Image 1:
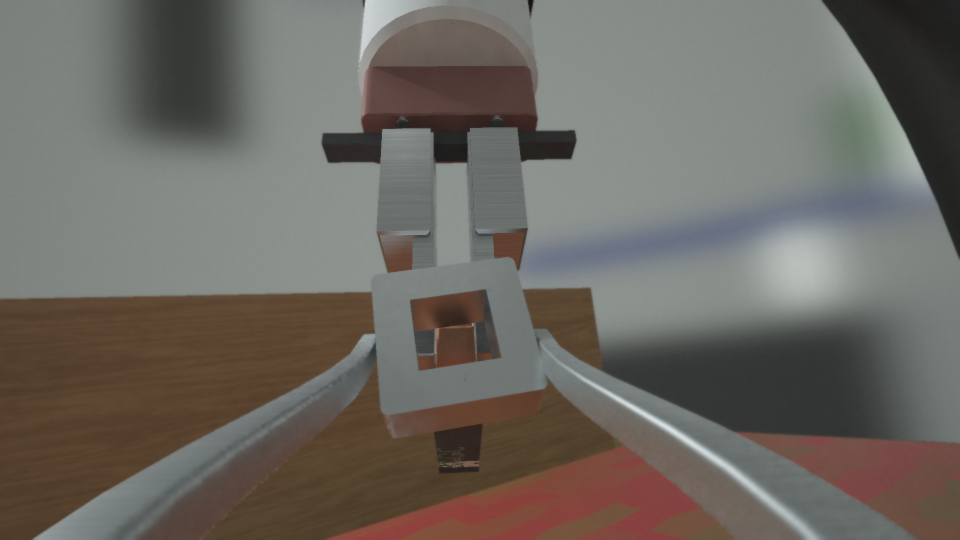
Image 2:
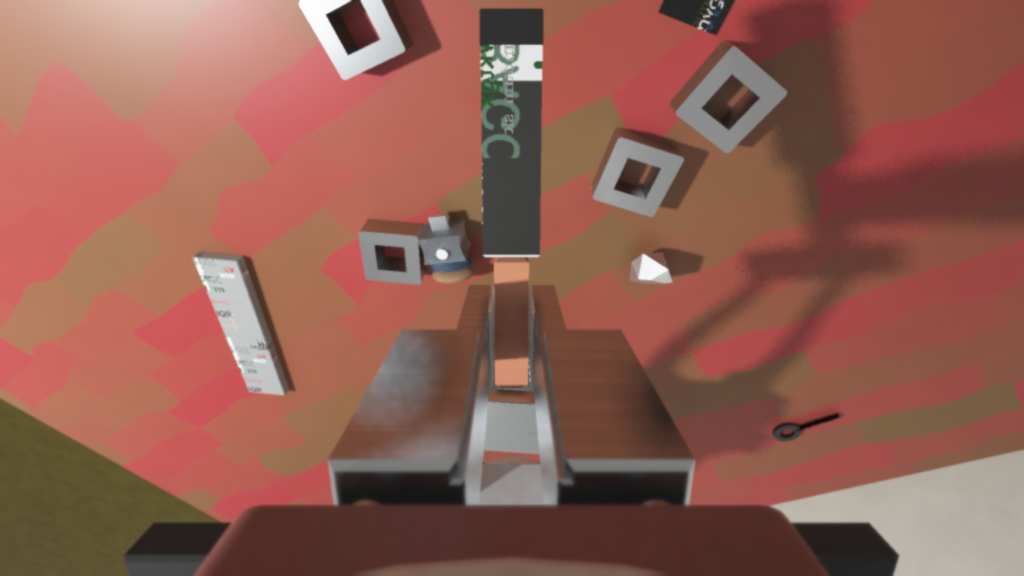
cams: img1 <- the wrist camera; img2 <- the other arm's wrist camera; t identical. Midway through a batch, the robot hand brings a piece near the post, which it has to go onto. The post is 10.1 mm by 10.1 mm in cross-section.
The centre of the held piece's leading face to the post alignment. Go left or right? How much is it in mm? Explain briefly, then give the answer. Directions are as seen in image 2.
Leading end at [510, 378], post at [511, 383]
Gap along the axis ≈ 0.4 mm
Pushed straight on, it lands at [510, 377]
Its miss has a component of 0.6 px left
Scale that way ≈ 3.1 px/mm
Offset = 0.6 / 3.1 = 0.2 mm
So: right, 0.2 mm

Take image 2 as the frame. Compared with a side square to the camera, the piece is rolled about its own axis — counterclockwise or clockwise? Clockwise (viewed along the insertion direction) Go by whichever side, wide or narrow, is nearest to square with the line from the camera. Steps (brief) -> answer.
Across its leading end, its midline runs from [457, 375] to [565, 381]
Square to the camera, that would run from [456, 378] to [565, 378]
So it's rolled about 8° counterclockwise
So: counterclockwise

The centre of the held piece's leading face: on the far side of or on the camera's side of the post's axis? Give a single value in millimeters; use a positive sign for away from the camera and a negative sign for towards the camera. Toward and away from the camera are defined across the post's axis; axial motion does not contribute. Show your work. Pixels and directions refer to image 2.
Image 2: leading end at [510, 378], post at [511, 383]
Image 1: leading end at [455, 357], post at [455, 339]
Let g be the gap along the axis, d the offset away from image 2's camera, and s the offset to the right in image 2
s ≈ -0.2 mm
In image 2 it looks -1.7 mm out along the axis: 0.92 g - 0.4 d = -1.7
In image 1 it looks -4.5 mm out along the axis: 0.45 g - 0.89 d = -4.5
Solving: g = 0.4 mm, d = 5.3 mm
So: 5.3

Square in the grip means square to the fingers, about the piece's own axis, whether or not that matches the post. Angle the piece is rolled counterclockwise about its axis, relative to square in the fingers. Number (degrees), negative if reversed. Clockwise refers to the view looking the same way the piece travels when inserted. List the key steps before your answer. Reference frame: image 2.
Across its leading end, its midline runs from [457, 375] to [565, 381]
Square in the fingers, that would run from [456, 378] to [565, 378]
So it's rolled about 8° counterclockwise
So: 8

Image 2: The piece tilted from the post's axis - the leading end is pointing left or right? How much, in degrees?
0 degrees

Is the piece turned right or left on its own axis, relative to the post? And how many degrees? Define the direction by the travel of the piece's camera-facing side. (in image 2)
left, 8 degrees

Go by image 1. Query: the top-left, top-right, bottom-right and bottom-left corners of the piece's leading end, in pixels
[379, 308], [508, 290], [540, 413], [390, 439]

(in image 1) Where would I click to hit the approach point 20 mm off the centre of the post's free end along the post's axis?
[454, 299]

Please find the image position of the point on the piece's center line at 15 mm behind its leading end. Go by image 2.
[510, 421]

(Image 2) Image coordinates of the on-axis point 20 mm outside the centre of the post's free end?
[511, 441]

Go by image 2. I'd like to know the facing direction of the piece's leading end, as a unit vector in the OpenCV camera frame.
[0.00, -0.98, -0.18]

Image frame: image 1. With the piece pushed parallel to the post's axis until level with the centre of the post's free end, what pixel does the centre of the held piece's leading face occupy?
[455, 358]
